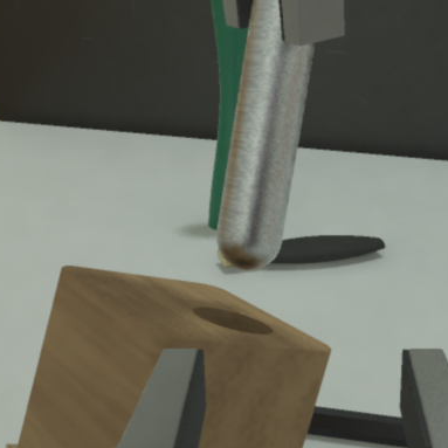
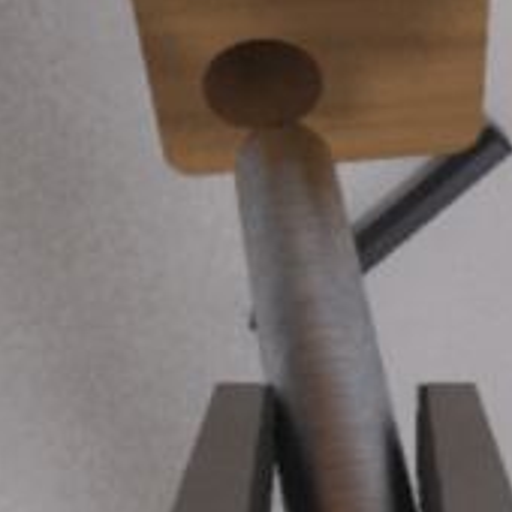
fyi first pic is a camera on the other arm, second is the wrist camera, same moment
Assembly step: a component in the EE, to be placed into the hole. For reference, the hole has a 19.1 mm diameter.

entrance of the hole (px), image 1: (232, 320)
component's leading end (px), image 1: (244, 268)
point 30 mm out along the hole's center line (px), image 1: (267, 194)
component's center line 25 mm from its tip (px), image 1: (261, 160)
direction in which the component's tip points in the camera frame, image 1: [-0.17, 0.98, 0.12]
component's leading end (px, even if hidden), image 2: (278, 140)
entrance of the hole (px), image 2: (263, 86)
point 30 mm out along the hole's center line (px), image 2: (272, 226)
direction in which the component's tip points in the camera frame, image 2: [-0.16, -0.70, 0.70]
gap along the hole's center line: 11.9 mm
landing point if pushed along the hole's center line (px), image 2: (274, 88)
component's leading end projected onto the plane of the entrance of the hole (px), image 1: (230, 318)

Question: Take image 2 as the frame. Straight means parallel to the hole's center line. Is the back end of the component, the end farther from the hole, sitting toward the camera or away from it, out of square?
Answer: Toward the camera

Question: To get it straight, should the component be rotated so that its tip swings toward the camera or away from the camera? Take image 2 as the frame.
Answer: Toward the camera

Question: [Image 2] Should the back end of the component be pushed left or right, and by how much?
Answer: Left, 4°

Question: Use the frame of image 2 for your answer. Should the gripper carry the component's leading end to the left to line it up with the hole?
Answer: yes

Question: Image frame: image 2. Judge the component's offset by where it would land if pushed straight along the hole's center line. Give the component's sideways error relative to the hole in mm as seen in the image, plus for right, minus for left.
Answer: +1.8 mm
